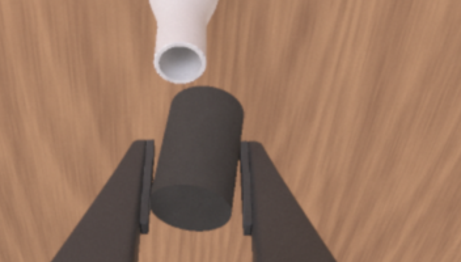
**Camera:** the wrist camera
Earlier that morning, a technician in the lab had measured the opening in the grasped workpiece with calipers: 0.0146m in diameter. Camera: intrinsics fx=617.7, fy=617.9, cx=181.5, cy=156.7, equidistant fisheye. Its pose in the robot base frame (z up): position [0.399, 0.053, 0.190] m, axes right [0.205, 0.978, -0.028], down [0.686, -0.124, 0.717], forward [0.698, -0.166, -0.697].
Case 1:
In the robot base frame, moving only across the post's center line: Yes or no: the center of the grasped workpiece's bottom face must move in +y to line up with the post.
No

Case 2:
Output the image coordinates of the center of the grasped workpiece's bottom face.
x=207, y=111

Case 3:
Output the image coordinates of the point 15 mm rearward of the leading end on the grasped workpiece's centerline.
x=199, y=157

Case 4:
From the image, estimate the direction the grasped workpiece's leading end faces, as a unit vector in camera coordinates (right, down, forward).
[0.15, -0.78, 0.61]

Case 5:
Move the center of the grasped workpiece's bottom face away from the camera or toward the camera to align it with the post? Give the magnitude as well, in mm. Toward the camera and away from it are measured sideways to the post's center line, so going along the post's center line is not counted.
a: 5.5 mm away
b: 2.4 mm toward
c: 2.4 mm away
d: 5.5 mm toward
d

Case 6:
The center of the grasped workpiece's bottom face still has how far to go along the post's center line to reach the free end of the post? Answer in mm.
12.4 mm

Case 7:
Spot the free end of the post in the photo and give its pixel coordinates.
x=180, y=63

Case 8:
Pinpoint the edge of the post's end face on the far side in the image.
x=180, y=83

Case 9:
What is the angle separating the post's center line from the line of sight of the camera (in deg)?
37.2

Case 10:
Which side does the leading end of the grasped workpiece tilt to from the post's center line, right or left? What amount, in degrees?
7.3° right

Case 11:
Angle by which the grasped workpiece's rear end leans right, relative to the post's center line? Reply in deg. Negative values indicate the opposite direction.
-7.3

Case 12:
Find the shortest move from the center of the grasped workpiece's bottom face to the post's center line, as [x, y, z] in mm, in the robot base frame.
[-6.9, -6.0, 0.0]

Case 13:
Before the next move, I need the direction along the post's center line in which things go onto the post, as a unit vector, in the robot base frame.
[0.00, 0.00, -1.00]

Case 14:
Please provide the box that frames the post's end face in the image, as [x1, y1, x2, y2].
[154, 42, 206, 83]

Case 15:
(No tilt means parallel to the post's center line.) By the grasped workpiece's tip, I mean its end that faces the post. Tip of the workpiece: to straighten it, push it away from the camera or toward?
Away

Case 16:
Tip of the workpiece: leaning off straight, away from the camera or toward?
Toward

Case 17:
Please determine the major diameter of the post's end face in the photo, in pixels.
52

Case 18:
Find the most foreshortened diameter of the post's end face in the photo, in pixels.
41

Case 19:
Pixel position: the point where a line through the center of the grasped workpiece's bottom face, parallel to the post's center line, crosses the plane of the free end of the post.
x=207, y=80

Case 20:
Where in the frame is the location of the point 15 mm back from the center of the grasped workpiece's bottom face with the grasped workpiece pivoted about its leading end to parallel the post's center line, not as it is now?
x=207, y=153

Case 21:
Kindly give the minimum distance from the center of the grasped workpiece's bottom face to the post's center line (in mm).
9.1
